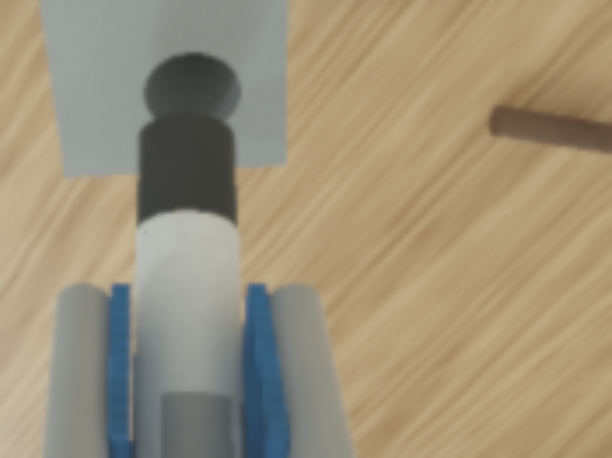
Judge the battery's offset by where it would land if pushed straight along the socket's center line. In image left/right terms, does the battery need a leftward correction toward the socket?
No
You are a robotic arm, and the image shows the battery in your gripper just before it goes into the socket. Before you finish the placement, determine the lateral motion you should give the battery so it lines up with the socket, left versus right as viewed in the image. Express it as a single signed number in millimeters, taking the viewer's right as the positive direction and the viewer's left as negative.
+1.0 mm
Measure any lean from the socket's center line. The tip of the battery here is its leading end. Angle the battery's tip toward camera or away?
away
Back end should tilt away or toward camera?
toward
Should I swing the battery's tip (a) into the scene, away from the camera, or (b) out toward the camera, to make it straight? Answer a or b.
a
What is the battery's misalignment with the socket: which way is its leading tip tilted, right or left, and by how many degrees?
Right, 3 degrees
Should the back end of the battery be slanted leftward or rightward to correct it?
It should be slanted rightward.
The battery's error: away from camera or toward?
Away from the camera.
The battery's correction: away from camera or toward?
Toward the camera.
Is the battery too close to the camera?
No.
